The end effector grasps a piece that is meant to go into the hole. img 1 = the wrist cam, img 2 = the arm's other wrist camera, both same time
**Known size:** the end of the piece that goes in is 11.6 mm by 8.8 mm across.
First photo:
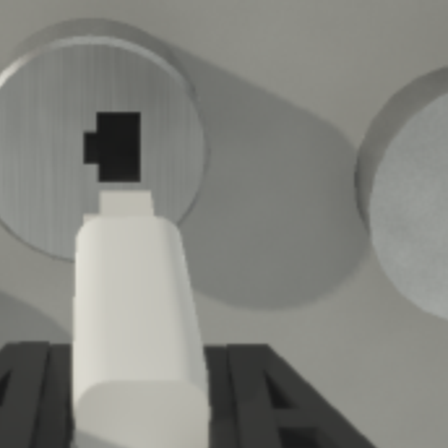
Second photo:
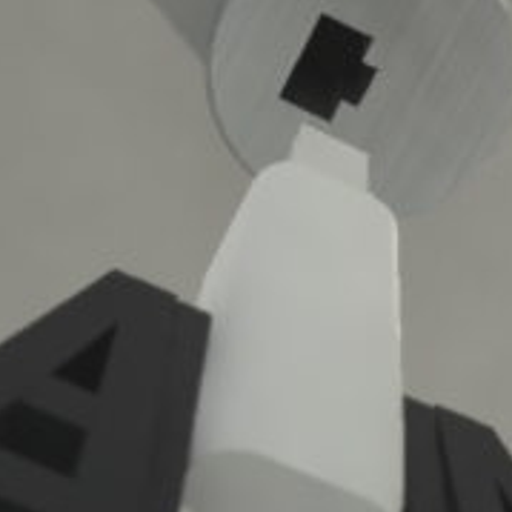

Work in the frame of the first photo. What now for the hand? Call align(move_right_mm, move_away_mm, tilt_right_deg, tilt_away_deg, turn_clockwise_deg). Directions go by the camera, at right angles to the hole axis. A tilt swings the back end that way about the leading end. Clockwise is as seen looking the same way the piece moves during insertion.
align(0.1, 0.1, 0, 0, 0)
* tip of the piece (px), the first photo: (125, 232)
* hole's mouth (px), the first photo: (118, 147)
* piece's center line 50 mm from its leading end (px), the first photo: (139, 422)
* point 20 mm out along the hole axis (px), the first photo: (121, 185)
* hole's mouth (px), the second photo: (325, 68)
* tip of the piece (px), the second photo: (308, 190)
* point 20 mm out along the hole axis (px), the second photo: (318, 120)
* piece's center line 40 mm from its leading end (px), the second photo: (275, 423)
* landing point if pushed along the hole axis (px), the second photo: (325, 69)
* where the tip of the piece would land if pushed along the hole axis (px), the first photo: (118, 146)
